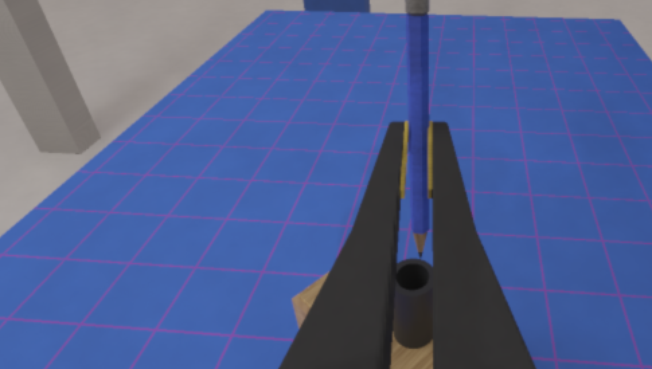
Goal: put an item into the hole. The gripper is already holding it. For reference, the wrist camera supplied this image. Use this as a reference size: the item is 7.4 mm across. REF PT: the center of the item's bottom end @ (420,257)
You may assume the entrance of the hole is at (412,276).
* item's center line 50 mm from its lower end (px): (419,147)
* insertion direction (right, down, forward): [0.00, 0.84, 0.54]
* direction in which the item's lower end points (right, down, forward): [0.00, 0.90, 0.43]
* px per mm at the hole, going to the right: 2.5
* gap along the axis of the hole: 8.9 mm
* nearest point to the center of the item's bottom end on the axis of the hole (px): (412,261)
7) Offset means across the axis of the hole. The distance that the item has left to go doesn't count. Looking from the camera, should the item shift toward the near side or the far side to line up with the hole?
Near side
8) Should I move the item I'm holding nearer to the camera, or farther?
I should move it nearer.
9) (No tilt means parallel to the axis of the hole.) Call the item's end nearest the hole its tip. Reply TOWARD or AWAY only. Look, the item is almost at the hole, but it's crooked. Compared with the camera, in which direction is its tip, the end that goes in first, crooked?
TOWARD
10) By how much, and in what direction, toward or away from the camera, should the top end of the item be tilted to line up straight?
6.7° toward the camera
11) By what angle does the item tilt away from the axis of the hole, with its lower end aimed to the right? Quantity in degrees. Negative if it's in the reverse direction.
-0.3
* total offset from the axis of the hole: 3.7 mm
